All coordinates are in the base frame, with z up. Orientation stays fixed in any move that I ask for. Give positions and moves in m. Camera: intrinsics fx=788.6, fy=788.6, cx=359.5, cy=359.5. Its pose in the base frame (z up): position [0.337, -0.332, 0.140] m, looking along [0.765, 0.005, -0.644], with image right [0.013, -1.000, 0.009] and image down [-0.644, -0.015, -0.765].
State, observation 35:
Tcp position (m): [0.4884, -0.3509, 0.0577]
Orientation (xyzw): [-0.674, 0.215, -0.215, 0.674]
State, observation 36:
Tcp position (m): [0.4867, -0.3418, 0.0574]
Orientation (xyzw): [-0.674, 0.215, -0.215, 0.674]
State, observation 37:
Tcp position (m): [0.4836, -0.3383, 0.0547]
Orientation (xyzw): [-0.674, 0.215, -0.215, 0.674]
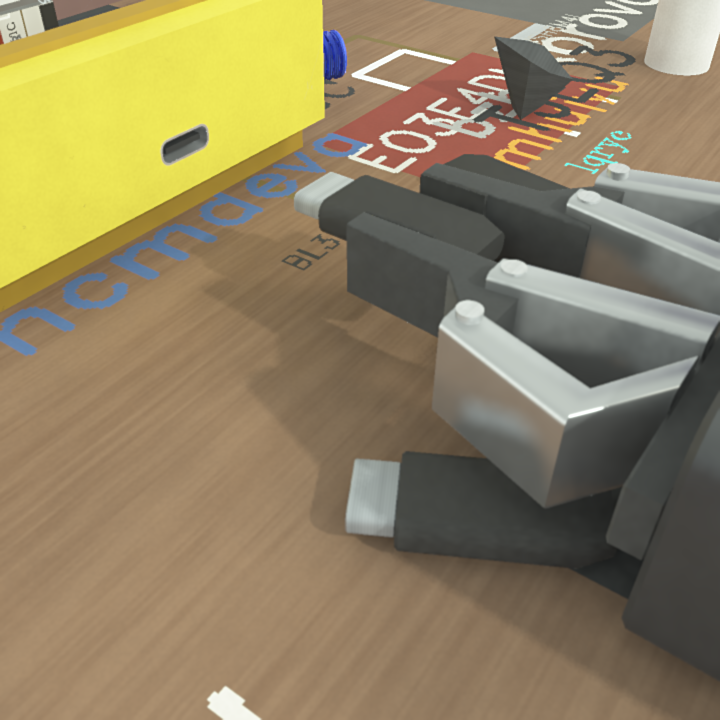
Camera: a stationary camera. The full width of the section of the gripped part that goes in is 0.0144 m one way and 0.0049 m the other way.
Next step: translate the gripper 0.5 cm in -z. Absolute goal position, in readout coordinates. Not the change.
[0.4836, -0.3383, 0.0497]

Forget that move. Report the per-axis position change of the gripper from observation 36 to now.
[-0.0031, 0.0035, -0.0027]

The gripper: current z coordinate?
0.0547 m

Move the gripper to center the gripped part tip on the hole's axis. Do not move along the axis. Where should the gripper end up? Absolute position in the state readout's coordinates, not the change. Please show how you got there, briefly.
Now at [0.4836, -0.3383, 0.0547]
Move by [-0.0001, 0.0001, -0.0002]
x: 0.4836 - 0.0001 = 0.4835
y: -0.3383 + 0.0001 = -0.3382
z: 0.0547 - 0.0002 = 0.0545
=> [0.4835, -0.3382, 0.0545]
